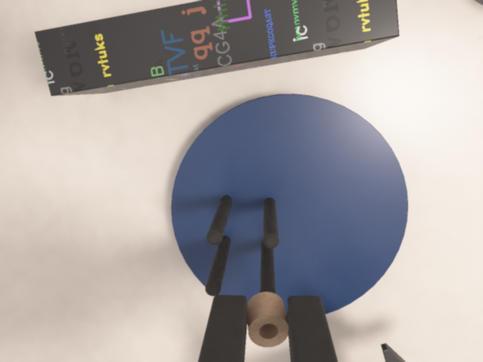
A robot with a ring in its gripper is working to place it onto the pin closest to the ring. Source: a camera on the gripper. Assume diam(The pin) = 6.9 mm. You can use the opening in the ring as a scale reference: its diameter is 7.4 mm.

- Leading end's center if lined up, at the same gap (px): (267, 307)
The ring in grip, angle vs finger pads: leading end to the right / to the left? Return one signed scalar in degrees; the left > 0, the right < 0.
+5
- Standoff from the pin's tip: 10.5 mm
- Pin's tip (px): (267, 294)
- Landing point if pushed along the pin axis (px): (265, 294)
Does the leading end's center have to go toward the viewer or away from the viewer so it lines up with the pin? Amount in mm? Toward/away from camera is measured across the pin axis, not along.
0.0 mm
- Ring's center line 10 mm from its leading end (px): (267, 324)
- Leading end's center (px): (265, 307)
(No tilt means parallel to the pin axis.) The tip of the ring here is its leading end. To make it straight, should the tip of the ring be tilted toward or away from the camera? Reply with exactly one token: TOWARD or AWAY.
AWAY
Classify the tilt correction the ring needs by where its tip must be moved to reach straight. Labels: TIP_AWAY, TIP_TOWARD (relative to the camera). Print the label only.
TIP_AWAY
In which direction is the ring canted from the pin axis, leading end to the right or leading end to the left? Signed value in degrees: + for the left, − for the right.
+5
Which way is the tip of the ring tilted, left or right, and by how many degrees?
Left, 5 degrees
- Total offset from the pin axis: 1.1 mm
